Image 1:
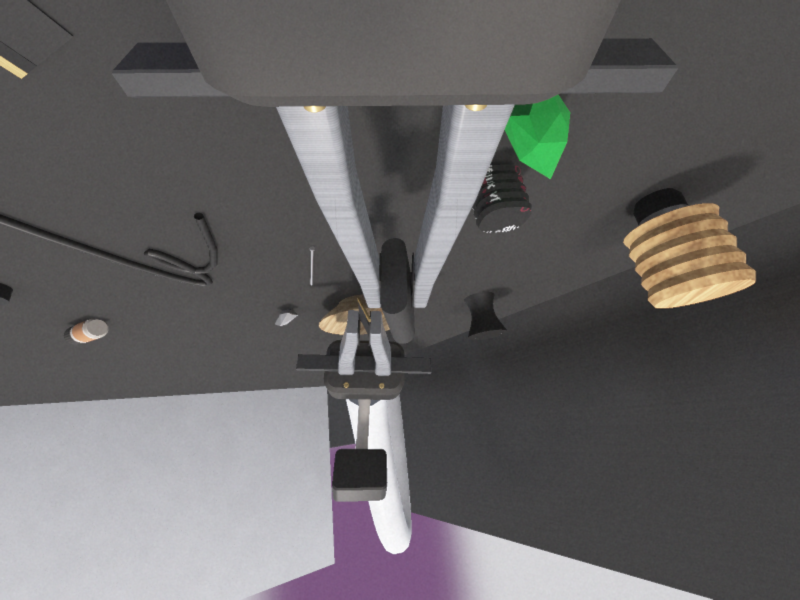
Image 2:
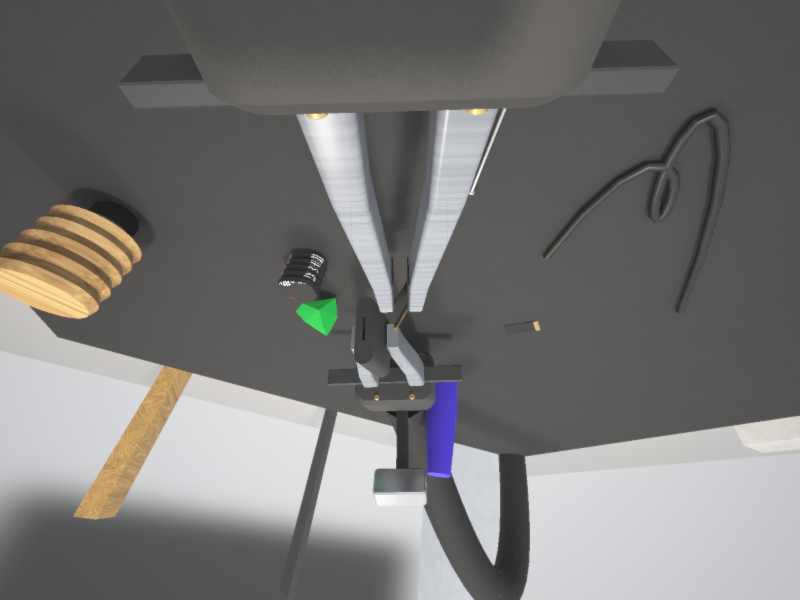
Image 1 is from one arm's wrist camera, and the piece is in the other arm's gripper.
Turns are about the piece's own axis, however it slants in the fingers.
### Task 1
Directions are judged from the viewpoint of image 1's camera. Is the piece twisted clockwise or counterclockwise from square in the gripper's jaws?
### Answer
Counterclockwise
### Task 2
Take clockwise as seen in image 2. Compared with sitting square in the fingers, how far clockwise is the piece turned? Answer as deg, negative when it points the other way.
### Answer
28
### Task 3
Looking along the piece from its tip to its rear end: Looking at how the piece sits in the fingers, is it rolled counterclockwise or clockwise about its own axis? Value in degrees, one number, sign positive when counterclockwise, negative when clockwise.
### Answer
28
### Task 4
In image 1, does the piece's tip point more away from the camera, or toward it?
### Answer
Toward
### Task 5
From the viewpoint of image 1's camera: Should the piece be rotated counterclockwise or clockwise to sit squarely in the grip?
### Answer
Clockwise
